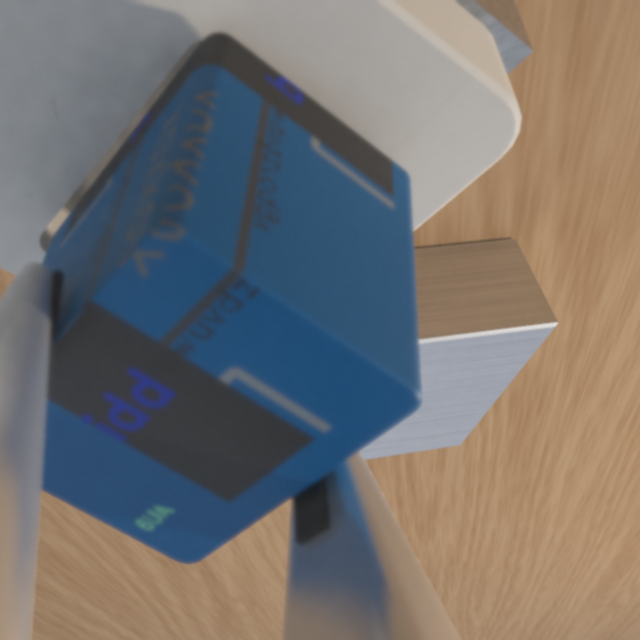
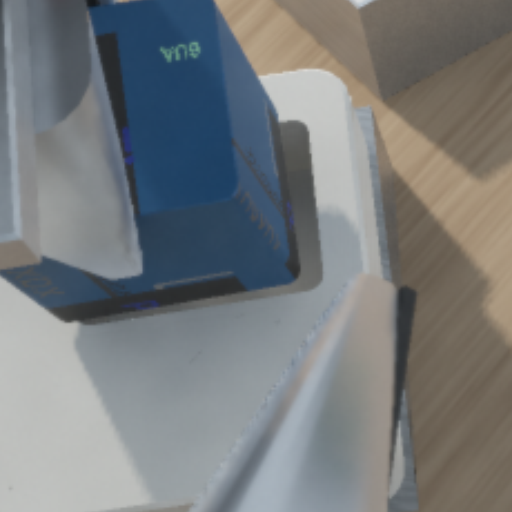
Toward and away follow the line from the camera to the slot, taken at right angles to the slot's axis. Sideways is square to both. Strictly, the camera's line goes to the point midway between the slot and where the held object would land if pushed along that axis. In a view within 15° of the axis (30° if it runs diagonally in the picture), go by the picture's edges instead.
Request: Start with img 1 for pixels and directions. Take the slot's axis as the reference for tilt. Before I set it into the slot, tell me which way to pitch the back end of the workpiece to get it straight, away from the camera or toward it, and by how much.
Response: Away from the camera by 5.7°

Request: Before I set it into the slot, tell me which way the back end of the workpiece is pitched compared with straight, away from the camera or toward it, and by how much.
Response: Toward the camera by 5.7°

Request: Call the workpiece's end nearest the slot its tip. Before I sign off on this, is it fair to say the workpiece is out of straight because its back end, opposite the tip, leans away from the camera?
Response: No

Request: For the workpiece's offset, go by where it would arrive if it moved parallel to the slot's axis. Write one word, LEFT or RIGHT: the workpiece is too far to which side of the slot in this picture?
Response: RIGHT

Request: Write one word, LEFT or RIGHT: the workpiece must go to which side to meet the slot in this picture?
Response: LEFT

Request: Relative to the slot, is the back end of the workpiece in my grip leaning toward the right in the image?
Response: No

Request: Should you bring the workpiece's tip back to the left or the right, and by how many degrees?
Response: The left, 7.2°

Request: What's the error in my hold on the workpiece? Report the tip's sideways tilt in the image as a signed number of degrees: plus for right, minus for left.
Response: 7.2°

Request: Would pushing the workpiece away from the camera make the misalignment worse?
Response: No

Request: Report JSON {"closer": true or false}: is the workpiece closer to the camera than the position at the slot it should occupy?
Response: {"closer": true}

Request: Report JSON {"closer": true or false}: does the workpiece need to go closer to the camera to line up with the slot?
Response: {"closer": false}
